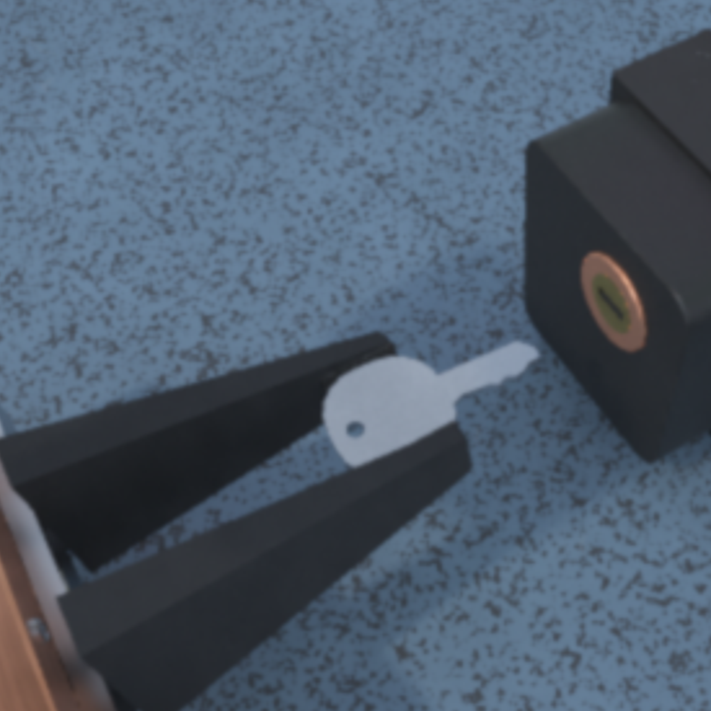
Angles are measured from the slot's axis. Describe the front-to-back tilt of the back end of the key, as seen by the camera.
Leaning away from the camera
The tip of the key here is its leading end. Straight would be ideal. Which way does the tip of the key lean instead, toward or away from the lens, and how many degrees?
Toward the lens, 3.9°
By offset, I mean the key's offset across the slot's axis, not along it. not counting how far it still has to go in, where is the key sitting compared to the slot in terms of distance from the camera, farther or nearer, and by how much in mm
farther, 6.9 mm
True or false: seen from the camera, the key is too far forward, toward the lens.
False
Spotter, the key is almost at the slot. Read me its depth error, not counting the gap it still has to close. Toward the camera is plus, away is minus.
-6.9 mm
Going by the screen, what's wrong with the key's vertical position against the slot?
It's low
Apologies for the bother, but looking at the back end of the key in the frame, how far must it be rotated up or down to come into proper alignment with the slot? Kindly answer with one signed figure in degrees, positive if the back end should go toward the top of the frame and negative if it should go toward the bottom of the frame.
-4.1°
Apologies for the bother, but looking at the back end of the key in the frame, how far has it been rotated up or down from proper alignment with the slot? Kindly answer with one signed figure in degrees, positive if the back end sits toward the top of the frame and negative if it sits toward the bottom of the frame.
+4.1°
